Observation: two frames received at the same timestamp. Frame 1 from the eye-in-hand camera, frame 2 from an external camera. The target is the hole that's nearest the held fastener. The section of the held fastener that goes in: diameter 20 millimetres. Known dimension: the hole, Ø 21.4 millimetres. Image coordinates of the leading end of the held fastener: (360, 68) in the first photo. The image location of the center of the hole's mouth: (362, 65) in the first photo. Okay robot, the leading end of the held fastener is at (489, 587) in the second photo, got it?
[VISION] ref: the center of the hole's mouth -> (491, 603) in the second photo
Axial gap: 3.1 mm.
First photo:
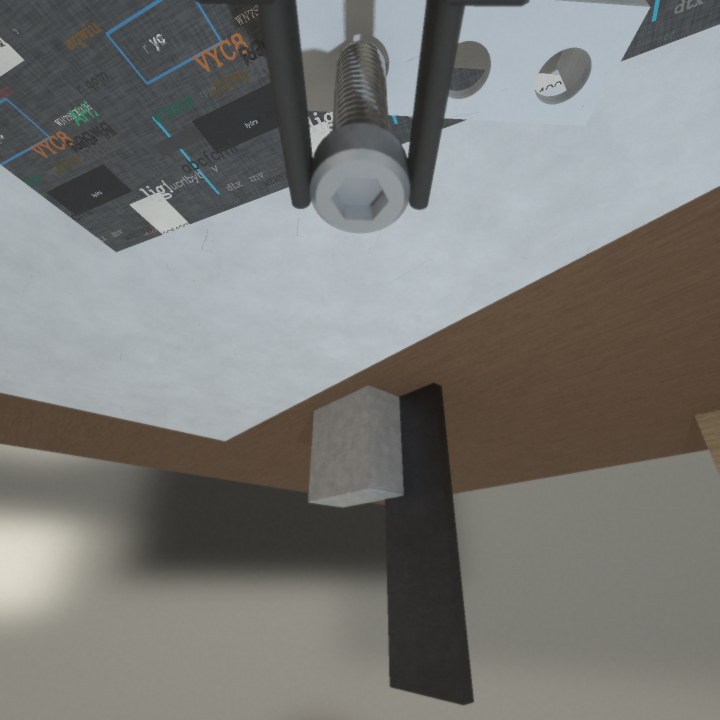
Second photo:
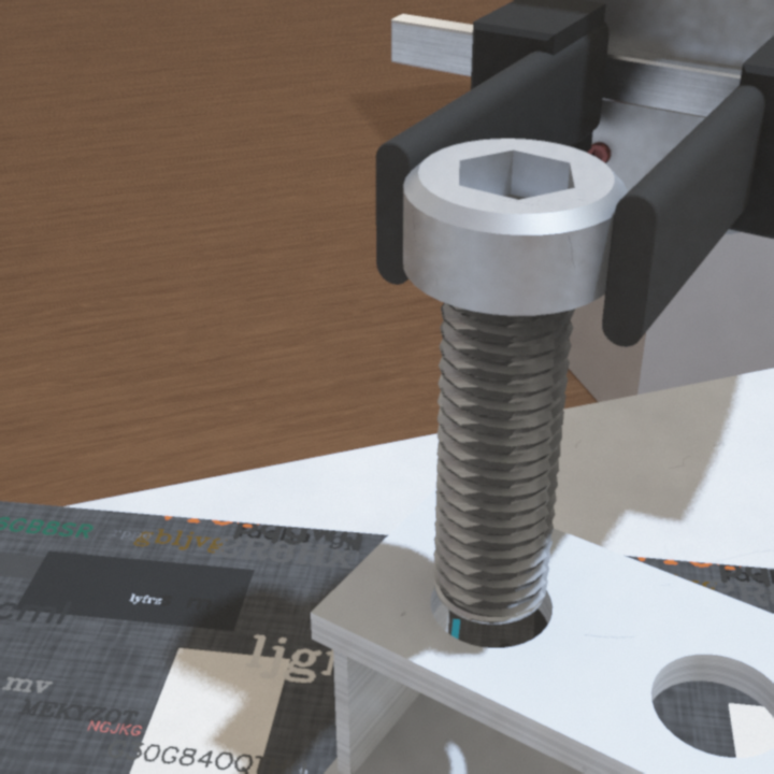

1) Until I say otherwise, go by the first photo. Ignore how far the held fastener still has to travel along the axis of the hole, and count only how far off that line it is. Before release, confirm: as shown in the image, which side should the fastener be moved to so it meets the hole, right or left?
Right
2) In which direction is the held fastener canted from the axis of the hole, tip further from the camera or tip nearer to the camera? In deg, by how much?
0 degrees
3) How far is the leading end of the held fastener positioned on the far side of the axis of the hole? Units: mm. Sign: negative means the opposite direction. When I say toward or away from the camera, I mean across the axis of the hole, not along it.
-0.5
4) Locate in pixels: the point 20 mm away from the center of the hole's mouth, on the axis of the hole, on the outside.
(362, 93)
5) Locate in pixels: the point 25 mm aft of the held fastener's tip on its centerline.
(360, 104)
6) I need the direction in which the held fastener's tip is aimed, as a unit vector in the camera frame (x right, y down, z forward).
[0.00, -0.88, 0.48]
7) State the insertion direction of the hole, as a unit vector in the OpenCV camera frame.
[0.00, -0.88, 0.48]
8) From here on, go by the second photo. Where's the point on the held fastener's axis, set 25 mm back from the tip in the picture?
(496, 472)
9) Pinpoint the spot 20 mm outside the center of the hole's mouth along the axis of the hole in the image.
(497, 514)
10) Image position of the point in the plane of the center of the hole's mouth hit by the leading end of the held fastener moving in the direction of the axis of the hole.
(488, 600)
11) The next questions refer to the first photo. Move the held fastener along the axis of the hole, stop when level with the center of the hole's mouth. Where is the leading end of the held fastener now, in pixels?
(360, 64)
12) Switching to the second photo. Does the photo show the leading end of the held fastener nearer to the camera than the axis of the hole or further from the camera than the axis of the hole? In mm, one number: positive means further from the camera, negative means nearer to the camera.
+0.8
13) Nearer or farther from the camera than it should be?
farther
